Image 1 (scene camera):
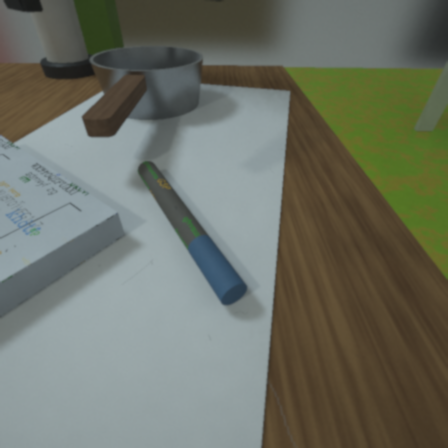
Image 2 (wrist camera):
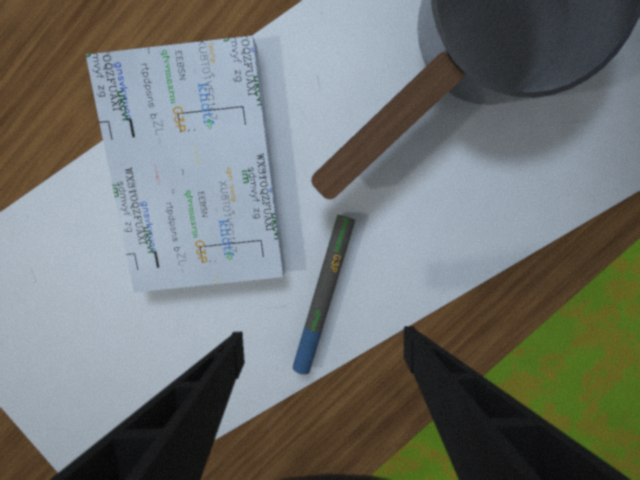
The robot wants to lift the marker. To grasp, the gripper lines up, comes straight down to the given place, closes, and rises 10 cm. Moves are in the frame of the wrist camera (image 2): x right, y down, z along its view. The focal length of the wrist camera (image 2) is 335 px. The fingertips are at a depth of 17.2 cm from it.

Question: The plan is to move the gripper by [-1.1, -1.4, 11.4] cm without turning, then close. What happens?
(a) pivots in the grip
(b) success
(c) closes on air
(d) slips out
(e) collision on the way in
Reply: b
